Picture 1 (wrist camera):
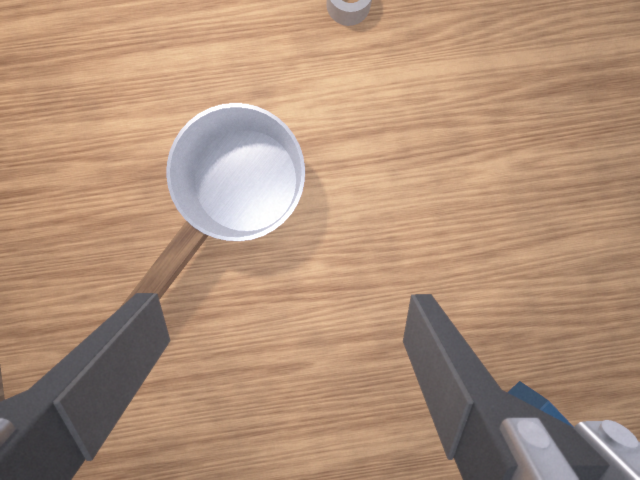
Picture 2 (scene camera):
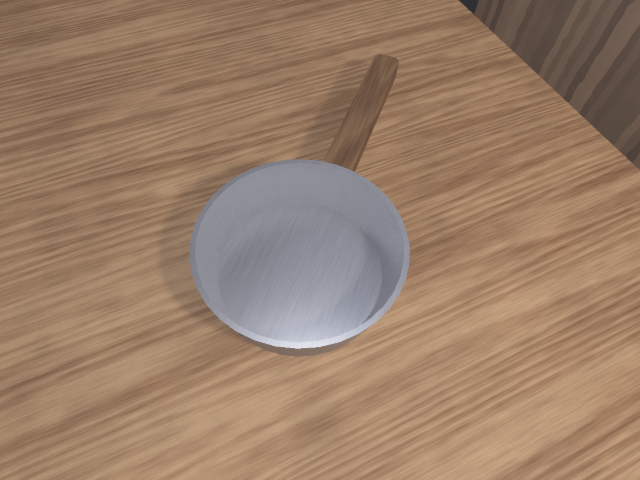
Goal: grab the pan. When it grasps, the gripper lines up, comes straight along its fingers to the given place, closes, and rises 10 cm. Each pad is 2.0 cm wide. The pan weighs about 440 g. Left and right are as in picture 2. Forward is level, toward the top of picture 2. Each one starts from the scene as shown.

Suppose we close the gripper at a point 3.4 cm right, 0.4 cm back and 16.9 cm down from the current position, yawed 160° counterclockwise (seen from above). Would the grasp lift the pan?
No.

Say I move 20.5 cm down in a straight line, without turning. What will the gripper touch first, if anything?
Nothing
